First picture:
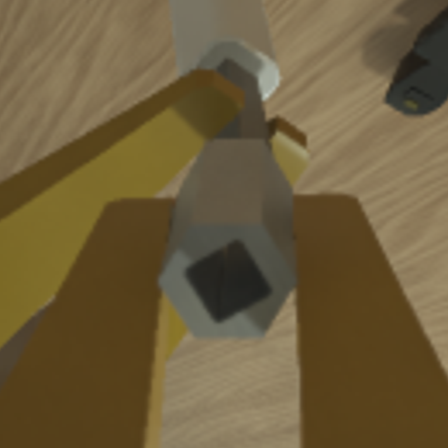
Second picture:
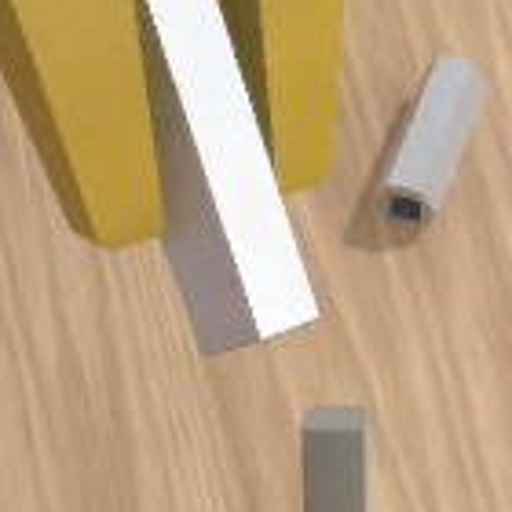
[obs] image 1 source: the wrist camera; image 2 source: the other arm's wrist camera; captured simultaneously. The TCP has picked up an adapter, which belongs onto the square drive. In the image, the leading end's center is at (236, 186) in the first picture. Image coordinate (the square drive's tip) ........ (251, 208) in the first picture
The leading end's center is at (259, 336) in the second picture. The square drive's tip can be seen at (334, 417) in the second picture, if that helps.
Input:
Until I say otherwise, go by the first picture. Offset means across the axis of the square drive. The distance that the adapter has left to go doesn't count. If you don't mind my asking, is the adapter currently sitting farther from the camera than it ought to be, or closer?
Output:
closer

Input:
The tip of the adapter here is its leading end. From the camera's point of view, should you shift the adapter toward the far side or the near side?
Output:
The far side

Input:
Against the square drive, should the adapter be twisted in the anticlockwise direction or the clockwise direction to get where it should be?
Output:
anticlockwise

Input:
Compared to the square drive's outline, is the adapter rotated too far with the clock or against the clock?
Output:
with

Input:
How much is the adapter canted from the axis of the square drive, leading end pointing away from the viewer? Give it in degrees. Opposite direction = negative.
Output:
19.5

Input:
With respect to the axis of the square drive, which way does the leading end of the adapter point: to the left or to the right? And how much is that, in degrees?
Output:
3.8 deg right
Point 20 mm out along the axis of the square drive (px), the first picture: (268, 307)
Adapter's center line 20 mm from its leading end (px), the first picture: (231, 239)
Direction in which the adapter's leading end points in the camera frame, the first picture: [-0.03, -0.34, 0.94]
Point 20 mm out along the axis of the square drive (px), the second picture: (328, 211)
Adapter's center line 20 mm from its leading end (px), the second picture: (190, 133)
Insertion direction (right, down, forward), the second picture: [0.00, 0.89, 0.46]
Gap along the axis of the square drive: 6.8 mm
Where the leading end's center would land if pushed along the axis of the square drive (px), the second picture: (262, 402)
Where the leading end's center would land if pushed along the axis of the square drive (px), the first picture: (231, 155)

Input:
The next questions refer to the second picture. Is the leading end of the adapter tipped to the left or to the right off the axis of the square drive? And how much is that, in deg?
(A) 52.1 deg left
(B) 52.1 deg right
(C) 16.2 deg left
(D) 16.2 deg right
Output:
D

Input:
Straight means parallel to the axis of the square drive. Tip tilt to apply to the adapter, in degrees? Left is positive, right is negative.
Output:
+16.2°
